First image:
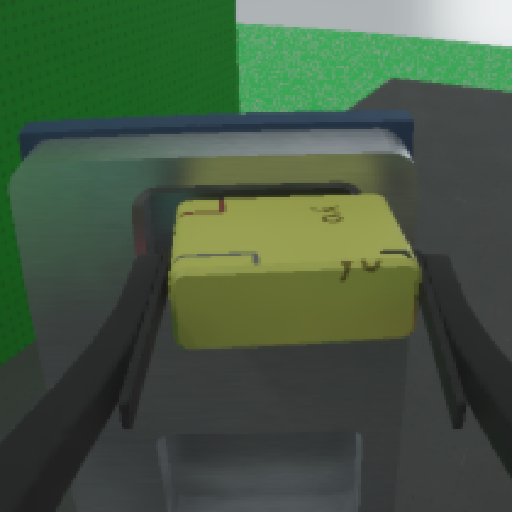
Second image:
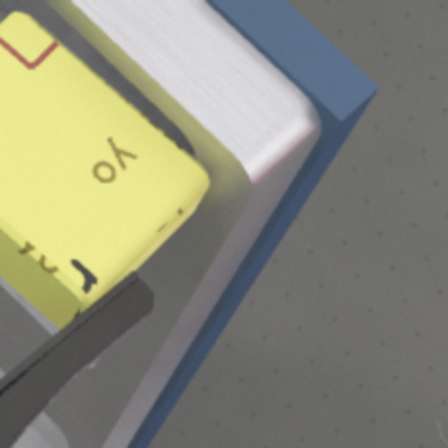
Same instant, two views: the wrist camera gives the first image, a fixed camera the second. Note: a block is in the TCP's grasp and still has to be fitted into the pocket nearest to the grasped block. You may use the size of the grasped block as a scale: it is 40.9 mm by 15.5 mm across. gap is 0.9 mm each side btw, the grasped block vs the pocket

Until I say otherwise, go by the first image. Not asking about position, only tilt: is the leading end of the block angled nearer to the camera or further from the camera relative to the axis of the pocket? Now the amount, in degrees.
further, 1°
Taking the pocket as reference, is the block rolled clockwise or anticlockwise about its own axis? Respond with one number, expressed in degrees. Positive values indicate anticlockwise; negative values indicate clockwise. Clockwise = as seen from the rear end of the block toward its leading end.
-1
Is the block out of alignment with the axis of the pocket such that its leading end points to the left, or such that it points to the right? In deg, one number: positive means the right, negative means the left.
-3
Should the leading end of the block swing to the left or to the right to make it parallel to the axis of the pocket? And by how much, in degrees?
right, 3°
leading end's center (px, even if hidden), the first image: (282, 231)
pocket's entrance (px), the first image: (249, 234)
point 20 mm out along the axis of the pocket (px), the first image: (248, 283)
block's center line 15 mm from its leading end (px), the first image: (289, 266)
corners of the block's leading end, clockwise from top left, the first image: (180, 203), (381, 196), (378, 258), (184, 266)
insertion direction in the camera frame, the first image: [-0.04, -0.41, 0.91]
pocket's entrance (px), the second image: (82, 79)
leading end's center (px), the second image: (106, 110)
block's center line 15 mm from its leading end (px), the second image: (42, 172)
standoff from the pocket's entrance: 1 mm
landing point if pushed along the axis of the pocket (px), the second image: (112, 104)
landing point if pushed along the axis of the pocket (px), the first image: (282, 229)
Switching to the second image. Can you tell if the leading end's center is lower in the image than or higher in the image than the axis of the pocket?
lower
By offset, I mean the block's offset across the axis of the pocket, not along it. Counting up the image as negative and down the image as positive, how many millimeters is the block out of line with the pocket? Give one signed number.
+6 mm
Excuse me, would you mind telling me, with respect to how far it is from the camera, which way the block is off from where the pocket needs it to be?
Too near the camera
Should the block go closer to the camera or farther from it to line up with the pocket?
Farther
